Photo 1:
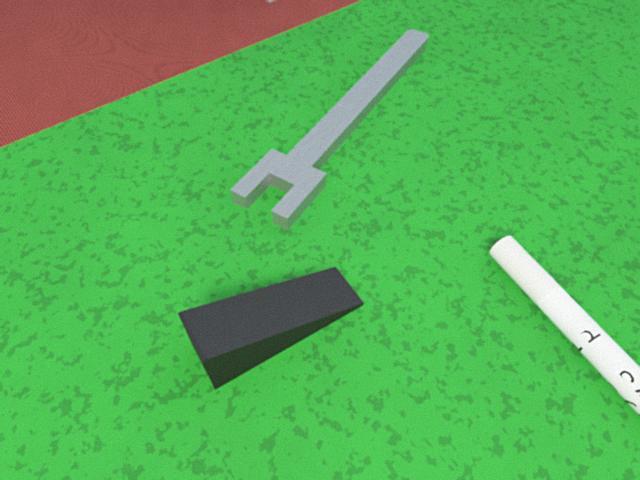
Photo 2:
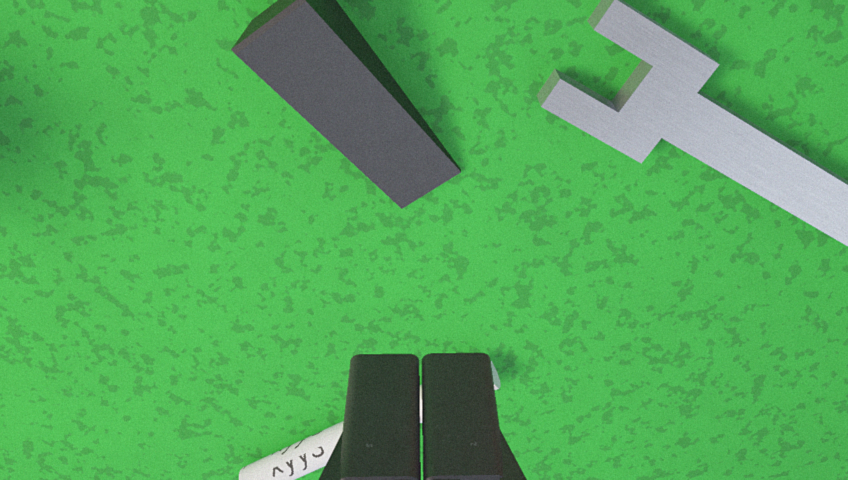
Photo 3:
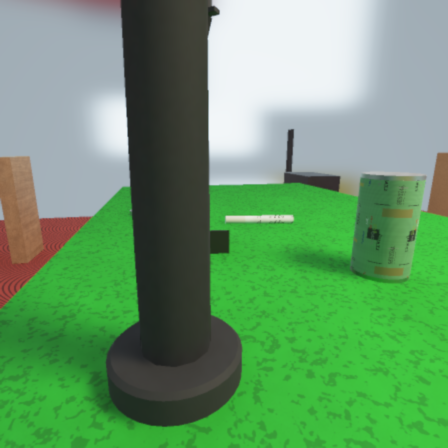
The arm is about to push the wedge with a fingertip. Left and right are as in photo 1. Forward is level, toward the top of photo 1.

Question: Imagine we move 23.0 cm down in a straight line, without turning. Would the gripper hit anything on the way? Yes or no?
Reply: Yes
